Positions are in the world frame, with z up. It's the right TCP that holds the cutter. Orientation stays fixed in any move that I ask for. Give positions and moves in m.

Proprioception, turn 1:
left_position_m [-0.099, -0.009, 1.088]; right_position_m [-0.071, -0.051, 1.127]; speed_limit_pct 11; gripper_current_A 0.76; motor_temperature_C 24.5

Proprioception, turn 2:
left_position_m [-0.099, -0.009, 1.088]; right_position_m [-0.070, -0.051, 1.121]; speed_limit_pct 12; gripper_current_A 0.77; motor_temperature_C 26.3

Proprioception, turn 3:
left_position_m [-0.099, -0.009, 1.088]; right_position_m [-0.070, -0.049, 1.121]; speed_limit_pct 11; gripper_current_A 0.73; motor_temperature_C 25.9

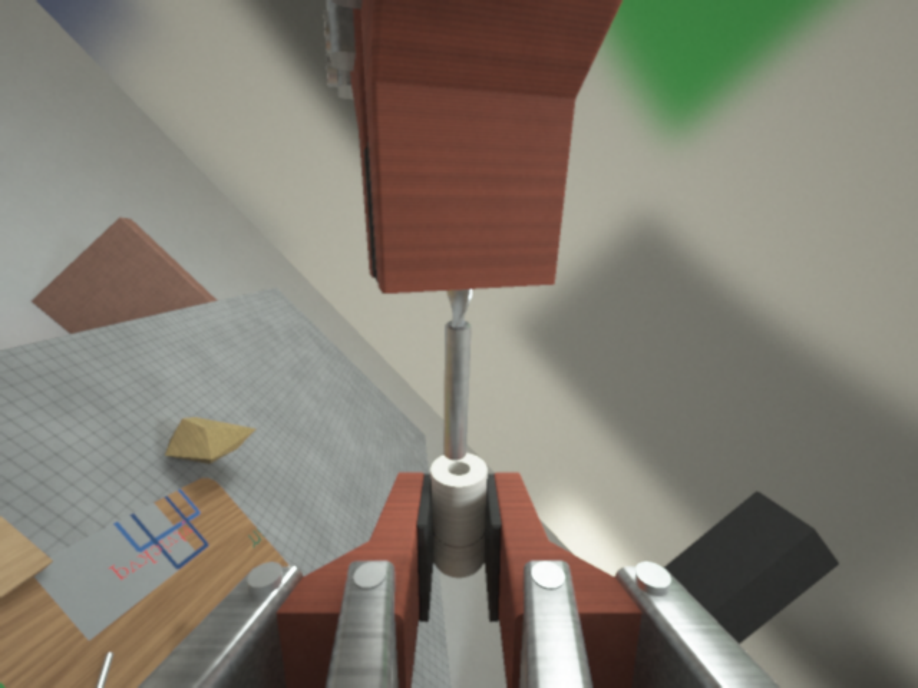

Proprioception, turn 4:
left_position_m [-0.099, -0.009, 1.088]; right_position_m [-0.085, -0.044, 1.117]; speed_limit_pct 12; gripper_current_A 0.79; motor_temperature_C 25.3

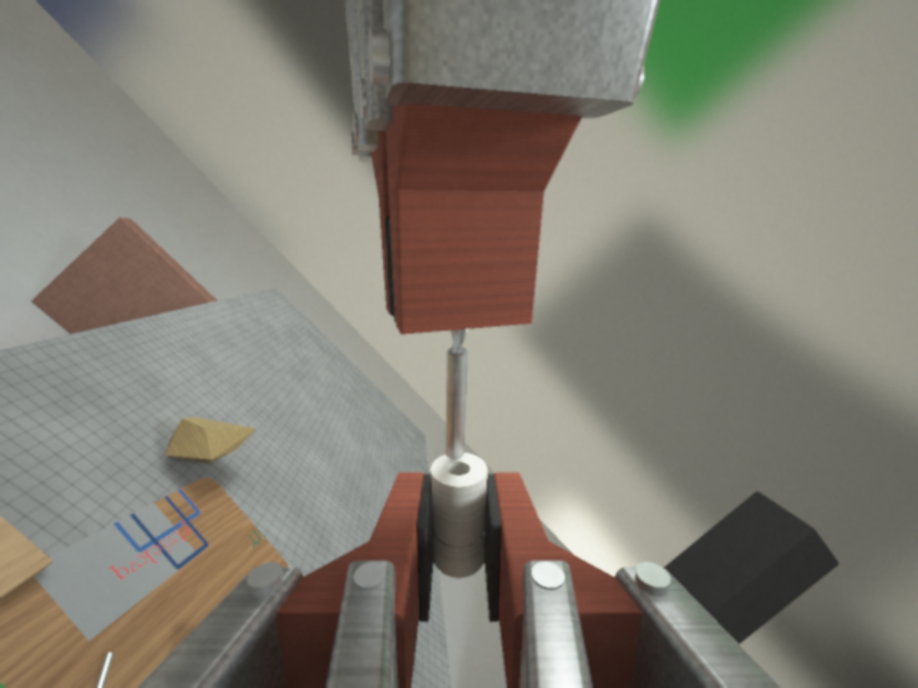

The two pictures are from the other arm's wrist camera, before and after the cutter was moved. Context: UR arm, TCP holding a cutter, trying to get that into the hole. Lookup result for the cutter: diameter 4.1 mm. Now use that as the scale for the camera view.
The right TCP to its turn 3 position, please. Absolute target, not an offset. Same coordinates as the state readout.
[-0.070, -0.049, 1.121]

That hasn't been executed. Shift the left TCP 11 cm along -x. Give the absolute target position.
[-0.209, -0.009, 1.088]
